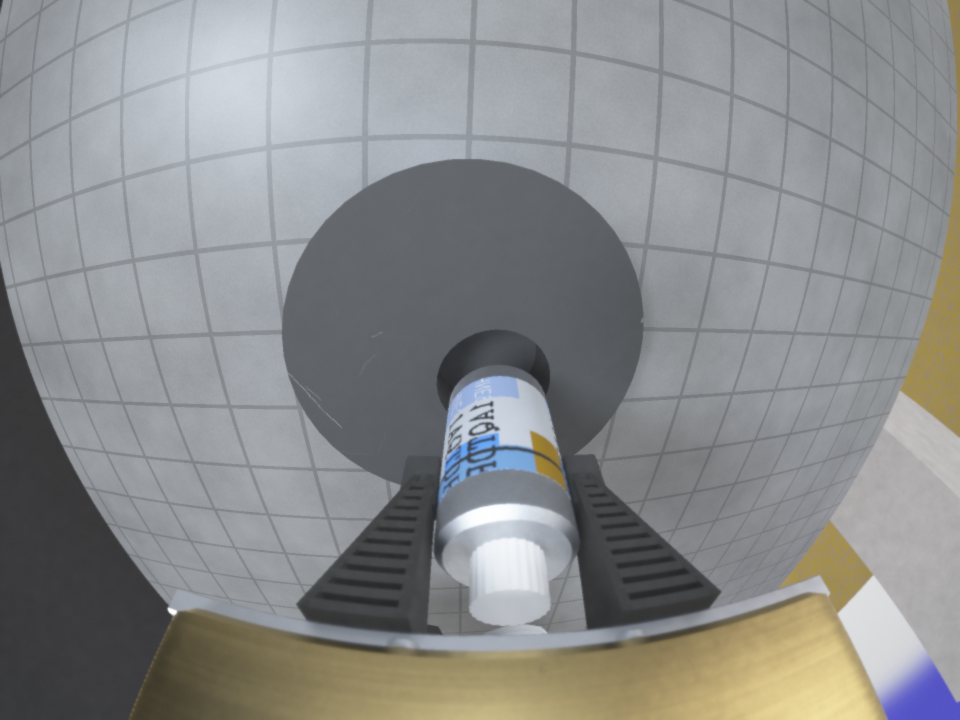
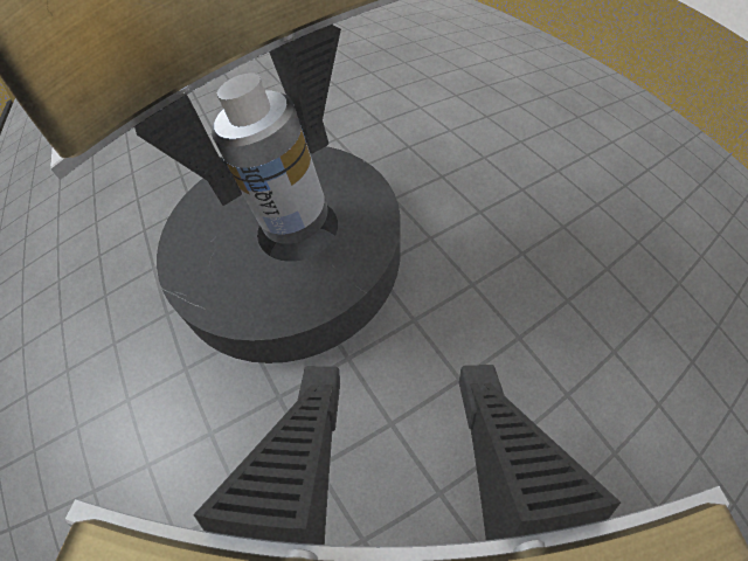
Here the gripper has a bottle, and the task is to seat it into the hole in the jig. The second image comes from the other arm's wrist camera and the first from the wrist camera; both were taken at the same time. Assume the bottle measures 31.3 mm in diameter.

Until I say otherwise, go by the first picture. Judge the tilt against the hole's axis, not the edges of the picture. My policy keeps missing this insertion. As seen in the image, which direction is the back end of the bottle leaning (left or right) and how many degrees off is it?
Left, 6 degrees
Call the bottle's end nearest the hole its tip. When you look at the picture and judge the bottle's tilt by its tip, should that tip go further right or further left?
The tip should go further left.
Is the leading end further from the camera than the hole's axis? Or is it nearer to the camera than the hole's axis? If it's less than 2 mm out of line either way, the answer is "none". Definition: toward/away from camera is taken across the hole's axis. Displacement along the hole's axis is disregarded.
further
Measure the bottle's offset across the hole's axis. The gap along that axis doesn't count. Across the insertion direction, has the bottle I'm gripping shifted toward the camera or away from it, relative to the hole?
It has shifted away from the camera.
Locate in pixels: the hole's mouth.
[494, 383]
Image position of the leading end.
[497, 404]
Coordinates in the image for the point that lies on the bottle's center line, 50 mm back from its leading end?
[505, 523]
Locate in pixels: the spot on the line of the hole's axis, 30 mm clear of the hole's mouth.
[508, 436]
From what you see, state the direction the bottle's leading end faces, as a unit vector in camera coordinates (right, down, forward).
[0.00, -0.45, 0.89]
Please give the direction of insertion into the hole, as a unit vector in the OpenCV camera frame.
[-0.10, -0.45, 0.89]
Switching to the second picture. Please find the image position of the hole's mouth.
[297, 227]
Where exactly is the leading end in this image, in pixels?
[295, 218]
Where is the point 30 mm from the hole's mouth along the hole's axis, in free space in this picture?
[284, 181]
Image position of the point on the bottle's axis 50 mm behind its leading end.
[259, 134]
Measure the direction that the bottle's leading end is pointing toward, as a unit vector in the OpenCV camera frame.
[0.12, 0.52, 0.85]
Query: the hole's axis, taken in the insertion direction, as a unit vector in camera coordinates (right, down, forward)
[0.04, 0.57, 0.82]
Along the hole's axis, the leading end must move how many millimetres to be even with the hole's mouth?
9.5 mm
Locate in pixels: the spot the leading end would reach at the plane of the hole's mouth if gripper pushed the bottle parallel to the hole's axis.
[299, 231]
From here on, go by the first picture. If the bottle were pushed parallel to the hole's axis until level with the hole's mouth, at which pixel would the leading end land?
[493, 389]
